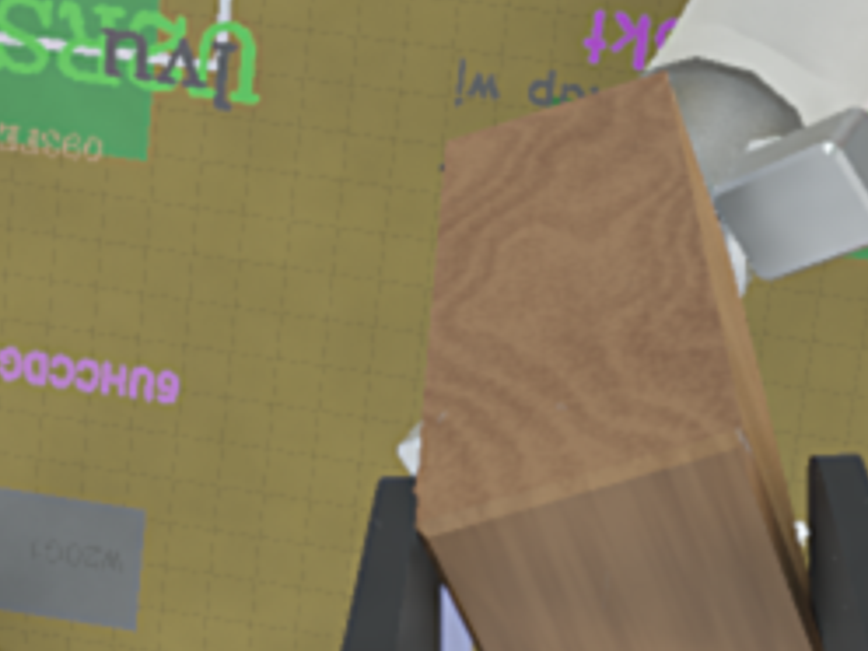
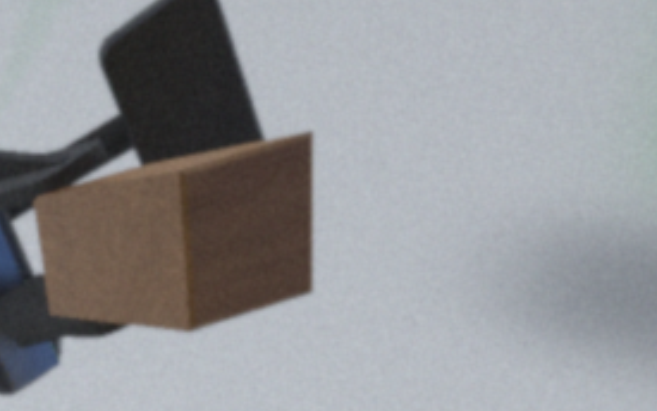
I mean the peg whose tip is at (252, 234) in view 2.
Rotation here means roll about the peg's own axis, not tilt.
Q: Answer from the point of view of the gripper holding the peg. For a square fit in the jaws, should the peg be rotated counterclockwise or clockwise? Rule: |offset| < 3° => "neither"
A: Clockwise
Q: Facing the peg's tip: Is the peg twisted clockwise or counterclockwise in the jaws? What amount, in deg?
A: Clockwise, 15.6°
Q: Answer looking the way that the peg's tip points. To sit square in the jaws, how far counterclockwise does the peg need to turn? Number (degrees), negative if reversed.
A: -15.6
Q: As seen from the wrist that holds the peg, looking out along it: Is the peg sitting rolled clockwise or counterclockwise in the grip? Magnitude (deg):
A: Counterclockwise, 15.6°
